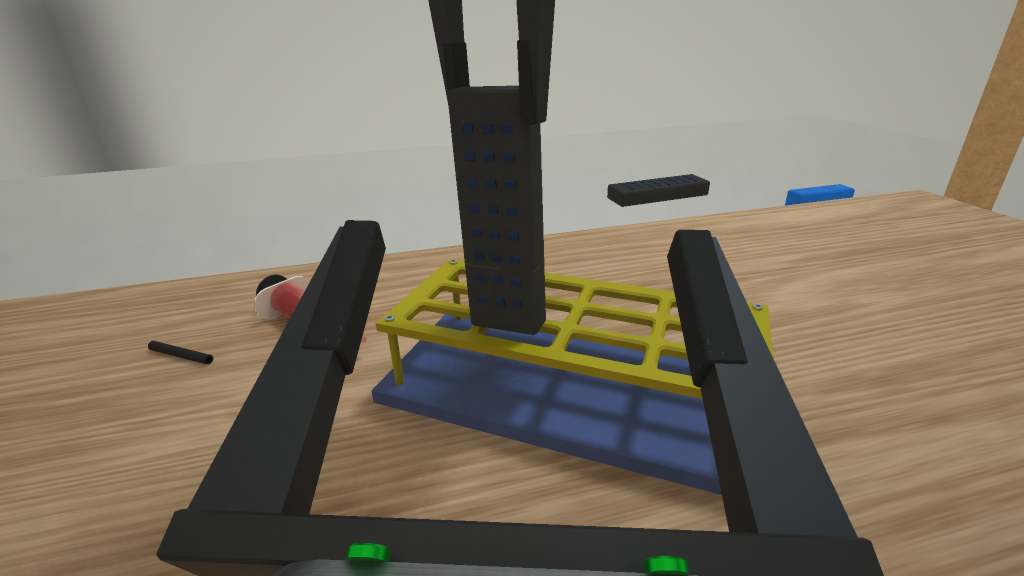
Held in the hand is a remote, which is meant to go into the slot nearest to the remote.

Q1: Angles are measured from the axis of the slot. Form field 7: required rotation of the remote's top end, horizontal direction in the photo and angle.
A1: Right, 2°
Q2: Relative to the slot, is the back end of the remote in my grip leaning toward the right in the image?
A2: No
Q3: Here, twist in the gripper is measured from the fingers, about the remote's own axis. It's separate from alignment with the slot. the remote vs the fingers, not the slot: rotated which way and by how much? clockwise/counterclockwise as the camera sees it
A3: counterclockwise, 24°
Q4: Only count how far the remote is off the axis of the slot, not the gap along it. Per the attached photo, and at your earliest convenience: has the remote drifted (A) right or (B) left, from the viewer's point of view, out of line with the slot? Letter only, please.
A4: B
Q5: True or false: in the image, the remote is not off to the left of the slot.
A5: False
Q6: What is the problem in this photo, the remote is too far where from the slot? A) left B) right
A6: A
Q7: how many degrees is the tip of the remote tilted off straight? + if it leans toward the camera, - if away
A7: +2°
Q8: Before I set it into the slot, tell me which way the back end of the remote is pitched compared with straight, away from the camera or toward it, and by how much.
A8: Away from the camera by 2°
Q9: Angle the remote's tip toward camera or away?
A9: away
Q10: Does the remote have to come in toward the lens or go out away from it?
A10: in
